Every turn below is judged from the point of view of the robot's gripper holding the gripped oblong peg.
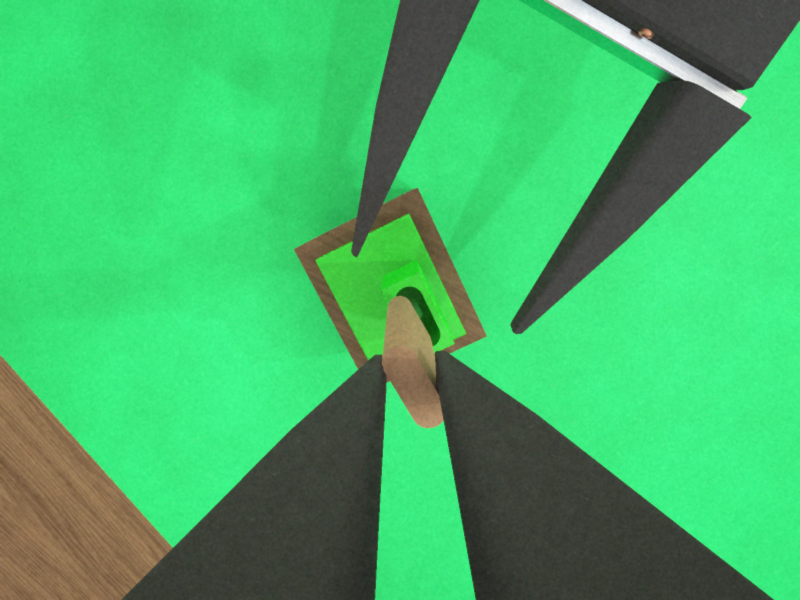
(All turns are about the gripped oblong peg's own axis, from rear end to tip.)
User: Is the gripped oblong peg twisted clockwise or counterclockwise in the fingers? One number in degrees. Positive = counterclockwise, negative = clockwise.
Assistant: 25.7

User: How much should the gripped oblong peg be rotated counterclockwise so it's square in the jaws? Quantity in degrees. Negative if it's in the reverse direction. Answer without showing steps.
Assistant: -25.7

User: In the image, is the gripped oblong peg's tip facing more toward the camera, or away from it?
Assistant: away
